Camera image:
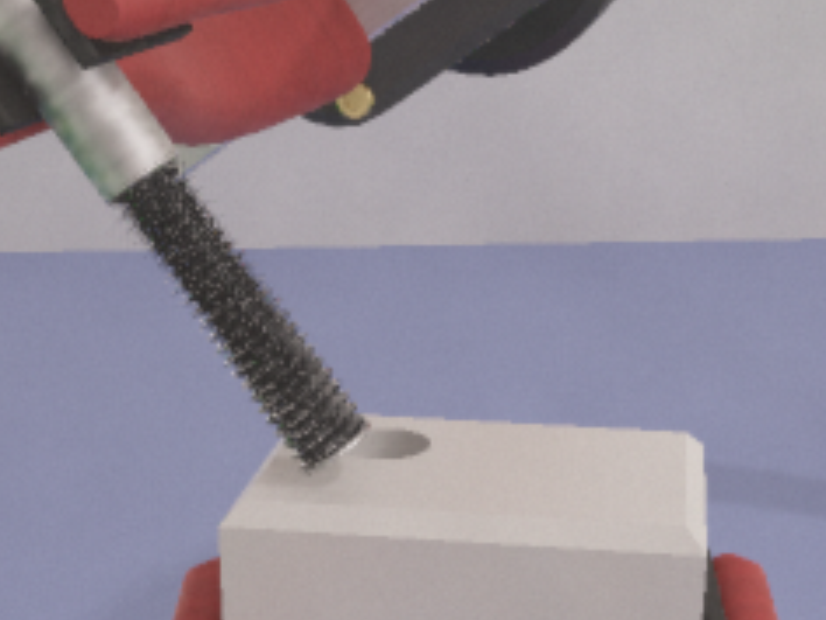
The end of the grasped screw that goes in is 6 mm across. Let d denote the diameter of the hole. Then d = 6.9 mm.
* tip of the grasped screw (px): (338, 451)
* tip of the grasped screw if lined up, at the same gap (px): (383, 421)
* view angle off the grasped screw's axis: 81.5°
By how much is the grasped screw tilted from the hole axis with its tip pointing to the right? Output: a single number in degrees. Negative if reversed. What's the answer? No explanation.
+34.4
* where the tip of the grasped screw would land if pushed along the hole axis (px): (339, 474)
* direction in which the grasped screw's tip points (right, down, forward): [0.56, 0.79, 0.25]
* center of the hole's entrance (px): (383, 443)
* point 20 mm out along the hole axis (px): (381, 163)
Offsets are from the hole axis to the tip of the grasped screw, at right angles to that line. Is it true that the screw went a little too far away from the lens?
No
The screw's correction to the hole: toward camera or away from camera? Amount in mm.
Away from camera, 6.4 mm.
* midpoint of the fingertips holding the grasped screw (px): (21, 62)
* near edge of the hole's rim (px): (384, 459)
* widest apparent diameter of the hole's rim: 95 px
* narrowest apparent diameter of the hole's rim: 31 px
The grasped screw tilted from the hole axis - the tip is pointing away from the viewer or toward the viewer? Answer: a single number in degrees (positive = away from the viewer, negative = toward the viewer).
-8.6
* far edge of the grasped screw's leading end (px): (342, 441)
